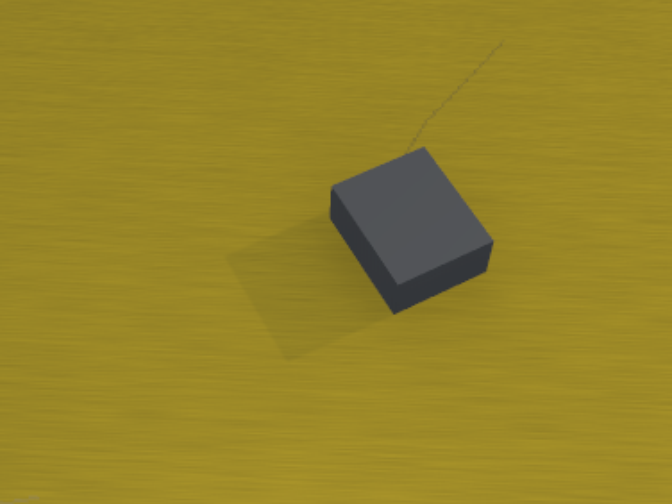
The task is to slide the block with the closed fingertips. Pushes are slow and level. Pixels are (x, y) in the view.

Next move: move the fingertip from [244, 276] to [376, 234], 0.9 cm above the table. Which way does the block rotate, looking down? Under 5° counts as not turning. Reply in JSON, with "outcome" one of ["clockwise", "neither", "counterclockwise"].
{"outcome": "neither"}
